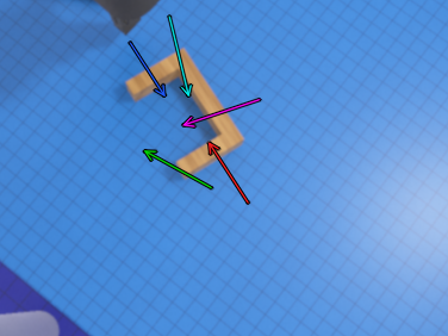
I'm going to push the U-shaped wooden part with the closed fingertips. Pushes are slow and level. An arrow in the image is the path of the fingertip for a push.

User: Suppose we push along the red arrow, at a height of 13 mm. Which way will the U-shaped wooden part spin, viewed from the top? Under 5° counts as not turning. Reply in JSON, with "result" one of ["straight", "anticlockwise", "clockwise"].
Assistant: {"result": "straight"}
